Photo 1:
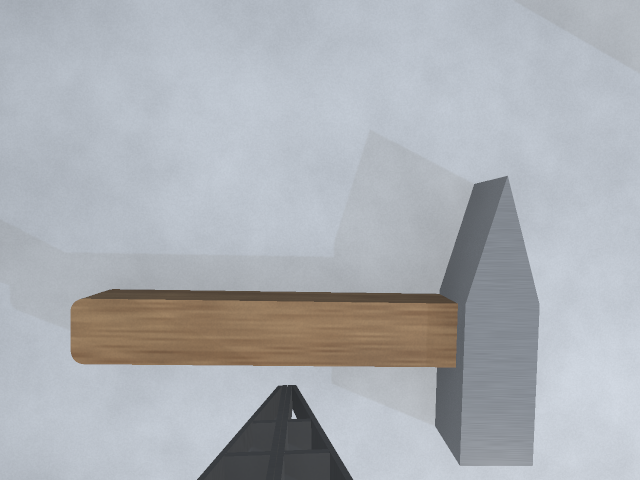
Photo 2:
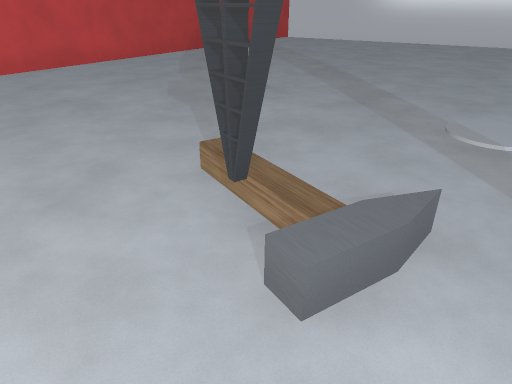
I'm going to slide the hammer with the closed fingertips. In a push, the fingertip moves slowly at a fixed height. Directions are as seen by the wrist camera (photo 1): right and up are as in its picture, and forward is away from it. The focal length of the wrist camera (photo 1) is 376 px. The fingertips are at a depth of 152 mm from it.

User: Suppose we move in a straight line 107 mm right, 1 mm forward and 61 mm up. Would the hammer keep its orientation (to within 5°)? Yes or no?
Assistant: No

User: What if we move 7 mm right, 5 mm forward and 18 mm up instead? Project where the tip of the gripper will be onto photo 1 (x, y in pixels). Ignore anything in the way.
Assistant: [305, 348]

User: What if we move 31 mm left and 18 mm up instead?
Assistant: [211, 353]

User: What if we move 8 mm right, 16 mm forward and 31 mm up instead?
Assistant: [308, 313]

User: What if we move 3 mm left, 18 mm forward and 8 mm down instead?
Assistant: [284, 398]
